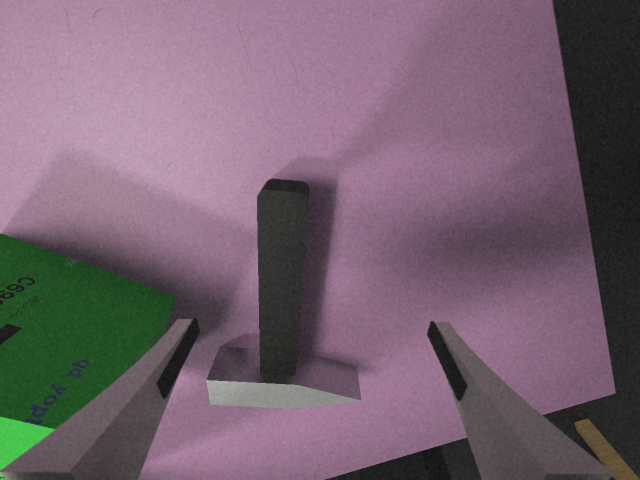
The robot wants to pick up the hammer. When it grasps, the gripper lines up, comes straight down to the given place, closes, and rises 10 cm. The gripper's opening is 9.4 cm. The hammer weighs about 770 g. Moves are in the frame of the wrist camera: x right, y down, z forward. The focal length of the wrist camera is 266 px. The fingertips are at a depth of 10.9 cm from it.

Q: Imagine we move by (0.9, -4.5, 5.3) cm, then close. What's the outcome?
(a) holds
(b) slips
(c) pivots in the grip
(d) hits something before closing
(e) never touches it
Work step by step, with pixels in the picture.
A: Open fingertips: (254, 223) and (408, 225)
Their height above the table: 1.3 cm
Way in: clear.
The fingers overlap it by 1.1 cm from their tips.
Width at the pads: 3.0 cm
Once gripped, the pads press on it about 15° from head-on.
Weight: about 770 g
Center of mass: (274, 372), 13.4 cm horizontally from the middle of where it's gripped
That's more twist than the pads can resist.
Answer: c
